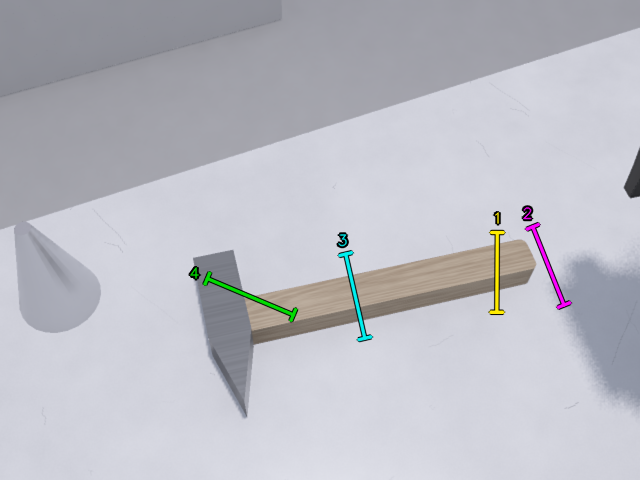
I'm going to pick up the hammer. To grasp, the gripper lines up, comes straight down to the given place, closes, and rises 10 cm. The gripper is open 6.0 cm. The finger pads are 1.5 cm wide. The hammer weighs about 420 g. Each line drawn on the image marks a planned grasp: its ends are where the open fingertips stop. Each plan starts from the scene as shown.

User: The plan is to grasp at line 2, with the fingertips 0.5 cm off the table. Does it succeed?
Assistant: No.

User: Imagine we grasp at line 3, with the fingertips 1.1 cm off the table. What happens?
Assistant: It swings in the fingers, since they grip too far from its center of mass.
